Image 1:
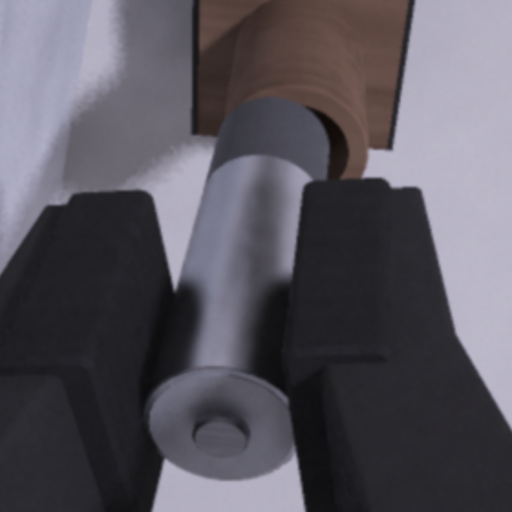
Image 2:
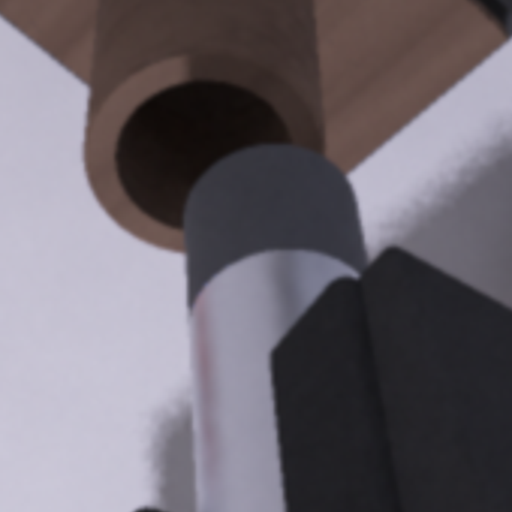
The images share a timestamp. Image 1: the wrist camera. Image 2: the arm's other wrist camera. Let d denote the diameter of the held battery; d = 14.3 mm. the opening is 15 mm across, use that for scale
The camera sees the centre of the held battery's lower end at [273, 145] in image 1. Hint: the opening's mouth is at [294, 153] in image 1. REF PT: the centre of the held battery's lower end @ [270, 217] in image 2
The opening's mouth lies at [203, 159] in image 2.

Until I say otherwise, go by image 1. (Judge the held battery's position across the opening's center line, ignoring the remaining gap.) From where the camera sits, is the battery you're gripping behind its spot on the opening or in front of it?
In front
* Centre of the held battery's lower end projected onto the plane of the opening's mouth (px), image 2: [268, 172]
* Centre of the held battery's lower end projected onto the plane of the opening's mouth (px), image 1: [275, 120]
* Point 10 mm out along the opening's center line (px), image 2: [203, 229]
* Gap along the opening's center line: 6.6 mm
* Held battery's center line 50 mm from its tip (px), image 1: [222, 429]
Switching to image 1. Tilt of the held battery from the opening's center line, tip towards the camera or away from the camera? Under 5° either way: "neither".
neither
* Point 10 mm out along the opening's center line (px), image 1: [291, 193]
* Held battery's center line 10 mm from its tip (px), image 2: [279, 291]
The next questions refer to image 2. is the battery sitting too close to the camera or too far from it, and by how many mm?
too far from the camera, 1.5 mm
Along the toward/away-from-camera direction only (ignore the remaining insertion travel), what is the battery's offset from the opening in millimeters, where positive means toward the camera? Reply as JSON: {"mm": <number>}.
{"mm": -1.5}
